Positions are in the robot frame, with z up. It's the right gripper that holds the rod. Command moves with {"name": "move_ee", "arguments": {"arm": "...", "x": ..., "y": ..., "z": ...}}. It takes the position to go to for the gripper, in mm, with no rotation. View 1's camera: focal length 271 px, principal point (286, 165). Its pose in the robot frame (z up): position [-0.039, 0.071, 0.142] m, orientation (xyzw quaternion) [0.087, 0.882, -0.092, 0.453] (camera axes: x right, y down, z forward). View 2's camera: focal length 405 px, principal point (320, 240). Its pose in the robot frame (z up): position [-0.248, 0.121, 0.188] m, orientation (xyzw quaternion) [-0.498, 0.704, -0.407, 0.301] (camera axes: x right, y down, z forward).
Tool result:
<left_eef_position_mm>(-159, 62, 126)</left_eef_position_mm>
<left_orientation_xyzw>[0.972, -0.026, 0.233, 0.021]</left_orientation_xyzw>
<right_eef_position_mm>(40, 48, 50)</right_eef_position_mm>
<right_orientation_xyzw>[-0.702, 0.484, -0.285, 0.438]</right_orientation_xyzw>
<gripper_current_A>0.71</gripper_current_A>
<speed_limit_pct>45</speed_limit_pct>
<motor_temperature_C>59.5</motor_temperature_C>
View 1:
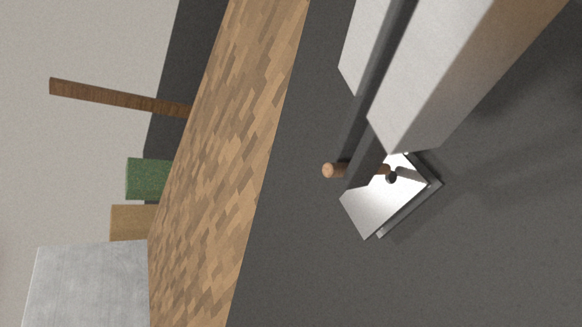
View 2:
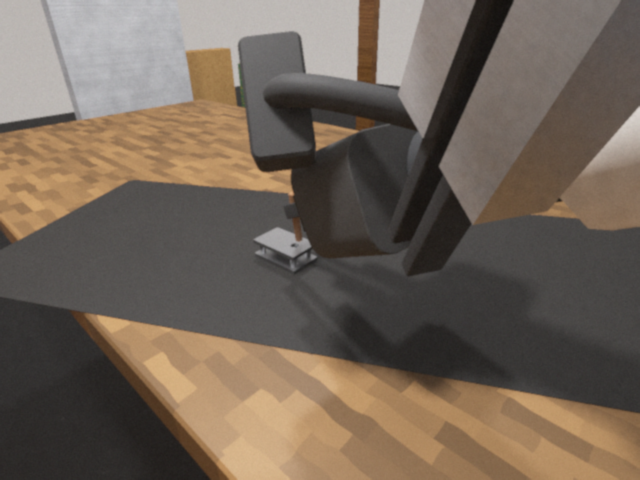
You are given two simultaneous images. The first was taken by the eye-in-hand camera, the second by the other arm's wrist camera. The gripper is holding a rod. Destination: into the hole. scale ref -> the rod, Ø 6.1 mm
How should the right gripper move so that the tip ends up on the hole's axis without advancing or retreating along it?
{"name": "move_ee", "arguments": {"arm": "right", "x": 42, "y": 52, "z": 50}}
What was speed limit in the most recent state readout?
45%
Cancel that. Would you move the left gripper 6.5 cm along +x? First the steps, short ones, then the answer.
Now at (-159, 62, 126)
Move by (65, 0, 0)
x: -159 + 65 = -94
y: 62 + 0 = 62
z: 126 + 0 = 126
=> {"name": "move_ee", "arguments": {"arm": "left", "x": -94, "y": 62, "z": 126}}
